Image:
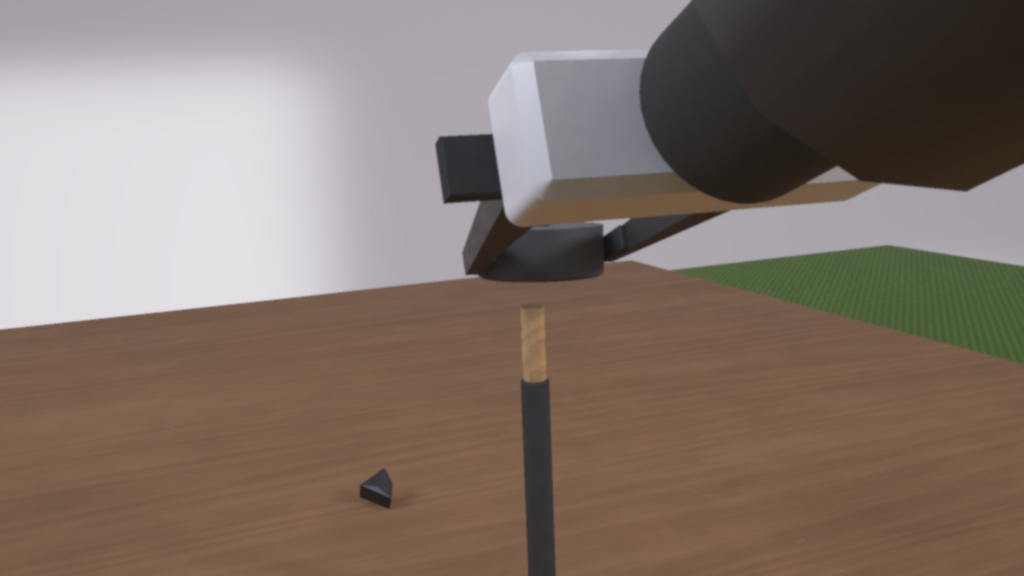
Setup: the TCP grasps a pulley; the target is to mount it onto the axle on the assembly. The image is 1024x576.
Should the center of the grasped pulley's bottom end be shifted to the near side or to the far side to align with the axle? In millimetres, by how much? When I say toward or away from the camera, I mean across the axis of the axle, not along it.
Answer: 9.4 mm to the near side
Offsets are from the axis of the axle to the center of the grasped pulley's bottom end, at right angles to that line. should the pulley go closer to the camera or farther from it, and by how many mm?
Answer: closer to the camera, 9.4 mm
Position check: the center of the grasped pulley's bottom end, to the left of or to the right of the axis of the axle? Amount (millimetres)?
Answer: 3.3 mm right
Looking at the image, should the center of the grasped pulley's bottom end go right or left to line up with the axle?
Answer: left
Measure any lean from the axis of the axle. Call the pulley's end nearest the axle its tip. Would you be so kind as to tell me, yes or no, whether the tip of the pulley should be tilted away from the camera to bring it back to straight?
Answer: Yes
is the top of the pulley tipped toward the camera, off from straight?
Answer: no
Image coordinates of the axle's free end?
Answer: (532, 306)
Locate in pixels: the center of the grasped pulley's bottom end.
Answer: (540, 275)
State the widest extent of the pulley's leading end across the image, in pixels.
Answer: 126
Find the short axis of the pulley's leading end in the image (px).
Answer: 14
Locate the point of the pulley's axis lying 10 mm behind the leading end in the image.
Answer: (540, 245)
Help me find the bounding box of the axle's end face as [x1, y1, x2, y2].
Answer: [520, 304, 543, 309]
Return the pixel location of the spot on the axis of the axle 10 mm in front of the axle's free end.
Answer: (531, 277)
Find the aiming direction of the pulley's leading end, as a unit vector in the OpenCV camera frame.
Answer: [0.03, 0.99, 0.12]
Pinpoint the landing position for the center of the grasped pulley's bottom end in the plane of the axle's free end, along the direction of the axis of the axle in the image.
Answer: (541, 300)
